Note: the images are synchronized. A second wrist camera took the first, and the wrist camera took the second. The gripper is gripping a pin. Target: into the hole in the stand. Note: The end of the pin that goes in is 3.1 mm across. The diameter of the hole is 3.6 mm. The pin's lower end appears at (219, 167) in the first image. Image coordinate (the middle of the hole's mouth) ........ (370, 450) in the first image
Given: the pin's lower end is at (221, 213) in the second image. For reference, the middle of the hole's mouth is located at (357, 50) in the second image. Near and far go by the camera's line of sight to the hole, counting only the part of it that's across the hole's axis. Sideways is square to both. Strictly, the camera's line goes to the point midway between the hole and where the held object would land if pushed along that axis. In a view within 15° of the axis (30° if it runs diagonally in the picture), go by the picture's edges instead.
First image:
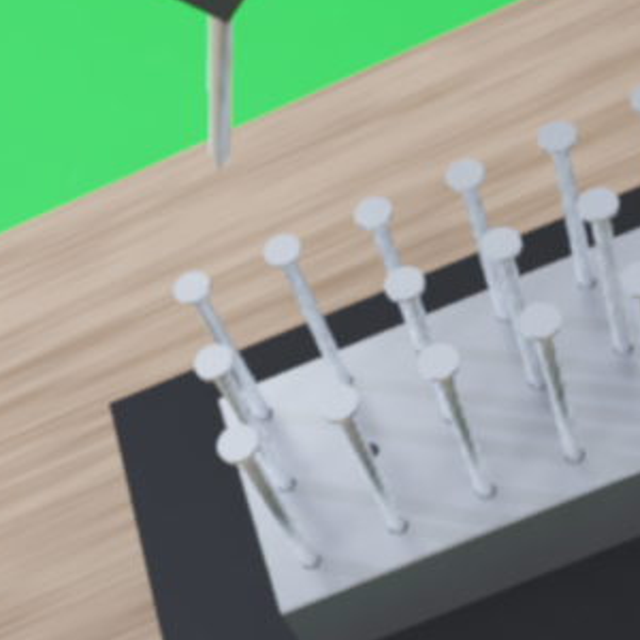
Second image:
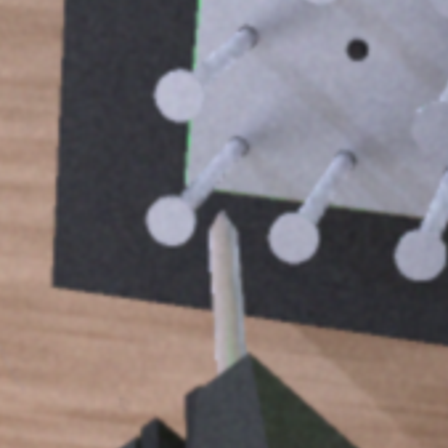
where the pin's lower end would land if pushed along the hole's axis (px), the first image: (365, 463)
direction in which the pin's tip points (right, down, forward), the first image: [-0.04, 0.48, 0.87]
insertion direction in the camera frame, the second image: [0.27, -0.40, 0.88]
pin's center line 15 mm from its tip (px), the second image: (226, 286)

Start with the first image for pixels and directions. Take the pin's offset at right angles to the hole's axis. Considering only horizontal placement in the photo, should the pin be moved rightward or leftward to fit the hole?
It should be moved rightward.

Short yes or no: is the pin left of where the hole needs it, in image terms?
Yes
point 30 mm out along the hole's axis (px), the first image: (330, 367)
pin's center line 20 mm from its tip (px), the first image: (220, 84)

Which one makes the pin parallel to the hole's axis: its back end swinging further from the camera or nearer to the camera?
further

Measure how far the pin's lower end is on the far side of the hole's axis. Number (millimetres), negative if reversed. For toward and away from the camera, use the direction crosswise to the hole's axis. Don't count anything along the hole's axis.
-2

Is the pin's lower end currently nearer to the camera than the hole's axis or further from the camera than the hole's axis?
nearer

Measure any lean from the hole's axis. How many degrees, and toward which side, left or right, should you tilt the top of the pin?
14 degrees, left

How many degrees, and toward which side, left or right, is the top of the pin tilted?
14 degrees, right
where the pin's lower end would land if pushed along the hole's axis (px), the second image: (345, 63)

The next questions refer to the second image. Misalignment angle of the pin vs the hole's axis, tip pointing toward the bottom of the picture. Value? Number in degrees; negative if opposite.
-15
